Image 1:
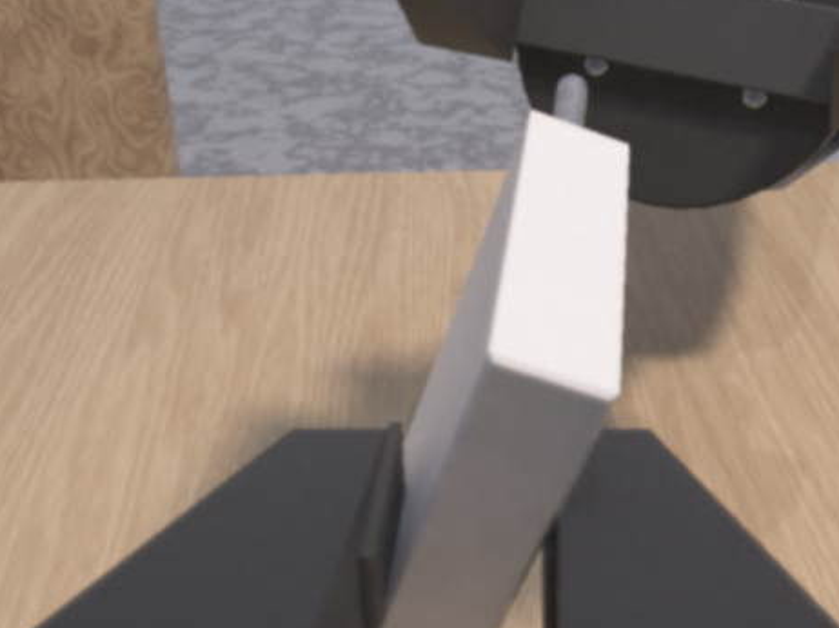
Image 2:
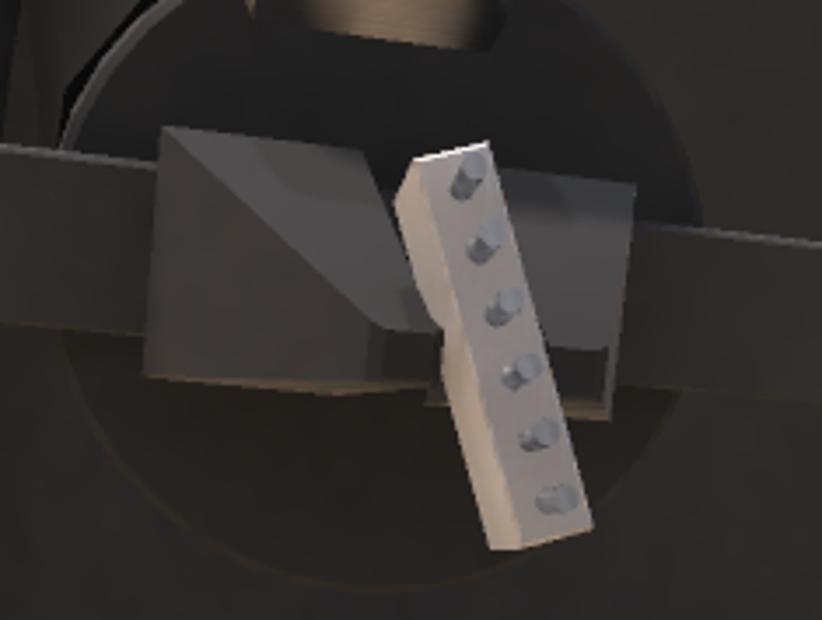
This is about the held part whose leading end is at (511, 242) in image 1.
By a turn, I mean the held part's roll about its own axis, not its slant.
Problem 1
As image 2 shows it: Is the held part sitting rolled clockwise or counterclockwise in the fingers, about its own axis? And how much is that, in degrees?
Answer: counterclockwise, 20°
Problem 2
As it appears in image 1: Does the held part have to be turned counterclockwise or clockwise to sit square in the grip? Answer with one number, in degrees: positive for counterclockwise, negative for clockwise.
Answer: 20
